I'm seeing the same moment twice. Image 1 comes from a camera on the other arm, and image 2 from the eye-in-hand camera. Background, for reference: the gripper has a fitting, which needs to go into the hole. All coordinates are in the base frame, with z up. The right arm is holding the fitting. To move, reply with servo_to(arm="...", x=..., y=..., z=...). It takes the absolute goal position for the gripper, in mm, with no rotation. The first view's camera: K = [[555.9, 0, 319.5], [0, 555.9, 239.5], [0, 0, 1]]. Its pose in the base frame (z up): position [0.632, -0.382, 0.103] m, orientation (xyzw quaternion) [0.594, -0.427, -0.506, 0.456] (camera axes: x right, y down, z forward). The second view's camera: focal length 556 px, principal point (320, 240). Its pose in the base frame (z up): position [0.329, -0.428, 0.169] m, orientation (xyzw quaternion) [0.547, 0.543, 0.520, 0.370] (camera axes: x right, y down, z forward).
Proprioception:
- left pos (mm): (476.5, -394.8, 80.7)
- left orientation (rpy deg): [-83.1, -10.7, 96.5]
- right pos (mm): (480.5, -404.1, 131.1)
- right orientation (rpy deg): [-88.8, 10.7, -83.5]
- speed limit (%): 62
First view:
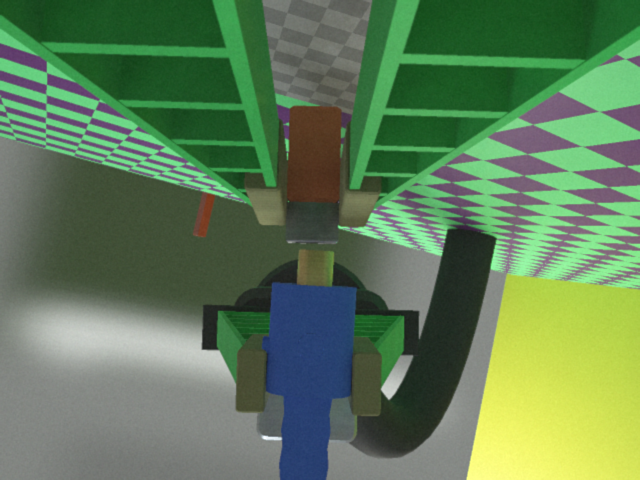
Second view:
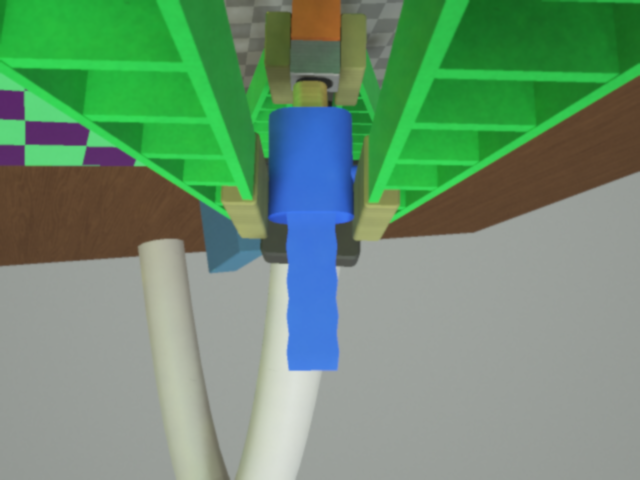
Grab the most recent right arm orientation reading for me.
[-88.8, 10.7, -83.5]
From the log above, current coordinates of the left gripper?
(476.5, -394.8, 80.7)
